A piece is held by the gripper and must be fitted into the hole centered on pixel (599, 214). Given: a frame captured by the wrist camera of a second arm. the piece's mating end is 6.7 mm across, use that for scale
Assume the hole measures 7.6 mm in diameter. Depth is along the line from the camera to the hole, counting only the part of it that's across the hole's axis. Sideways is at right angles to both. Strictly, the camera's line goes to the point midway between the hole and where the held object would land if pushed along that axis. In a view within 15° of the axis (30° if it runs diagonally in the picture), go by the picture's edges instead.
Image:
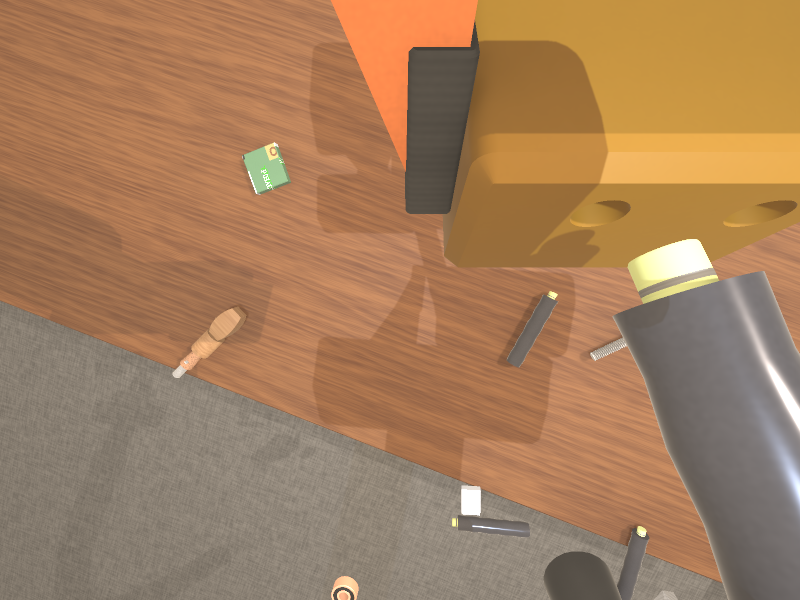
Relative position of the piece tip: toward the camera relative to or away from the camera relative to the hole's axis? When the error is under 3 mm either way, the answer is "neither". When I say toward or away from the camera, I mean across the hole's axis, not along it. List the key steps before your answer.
Tip at (661, 252), hole at (599, 214)
Gap along the axis ≈ 10.0 mm
Pushed straight in, it lands at (644, 170)
Its miss has a component of 30.7 px toward the camera
Scale that way ≈ 3.62 px/mm
Offset = 30.7 / 3.62 = 8.5 mm
Answer: toward
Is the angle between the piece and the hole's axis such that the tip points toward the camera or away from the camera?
toward
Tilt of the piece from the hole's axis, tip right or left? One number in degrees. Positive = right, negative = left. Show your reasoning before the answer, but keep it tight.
Tip at (661, 252)
20 mm back along its center line: (751, 448)
If it were straight, that would be at (702, 455)
The difference has a component of 55.4 px right
At about 14.17 px/mm, that's 55.4 / 14.17 = 3.9 mm
Its back end leans asin(3.9 / 20) = 11° that way, so its tip points left
Answer: -11
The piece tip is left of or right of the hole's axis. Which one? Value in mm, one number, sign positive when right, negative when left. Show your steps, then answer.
Tip at (661, 252), hole at (599, 214)
Gap along the axis ≈ 10.0 mm
Pushed straight in, it lands at (644, 170)
Its miss has a component of 51.6 px right
Scale that way ≈ 9.39 px/mm
Offset = 51.6 / 9.39 = 5.5 mm
Answer: 5.5
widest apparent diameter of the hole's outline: 62 px
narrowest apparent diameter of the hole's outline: 23 px
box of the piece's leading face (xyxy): [626, 238, 698, 265]
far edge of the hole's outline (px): (602, 224)
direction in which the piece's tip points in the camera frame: [-0.24, -0.94, 0.25]
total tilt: 14 degrees
